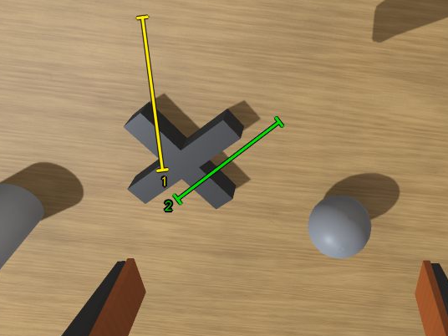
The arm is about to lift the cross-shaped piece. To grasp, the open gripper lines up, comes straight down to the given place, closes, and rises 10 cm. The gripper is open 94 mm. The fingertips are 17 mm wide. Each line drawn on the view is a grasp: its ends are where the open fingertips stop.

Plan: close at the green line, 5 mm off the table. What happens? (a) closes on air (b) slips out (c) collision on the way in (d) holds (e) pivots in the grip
d
